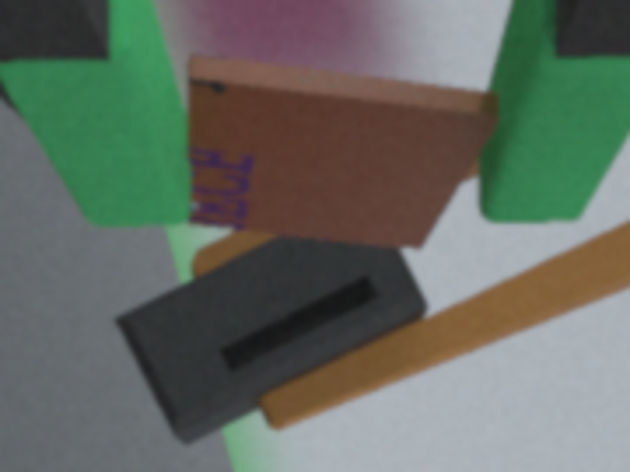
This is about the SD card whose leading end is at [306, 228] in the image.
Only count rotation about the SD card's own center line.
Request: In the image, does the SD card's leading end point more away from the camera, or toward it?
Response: Away

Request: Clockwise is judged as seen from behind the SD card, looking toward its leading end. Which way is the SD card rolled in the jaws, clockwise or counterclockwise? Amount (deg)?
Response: Clockwise, 4°

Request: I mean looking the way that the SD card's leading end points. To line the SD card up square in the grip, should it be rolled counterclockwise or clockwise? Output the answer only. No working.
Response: Counterclockwise
